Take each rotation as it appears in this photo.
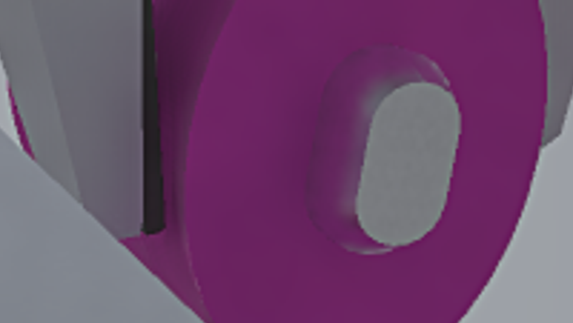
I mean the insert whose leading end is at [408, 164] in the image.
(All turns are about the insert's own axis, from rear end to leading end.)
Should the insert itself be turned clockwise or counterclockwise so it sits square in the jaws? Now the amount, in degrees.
13.2 degrees counterclockwise
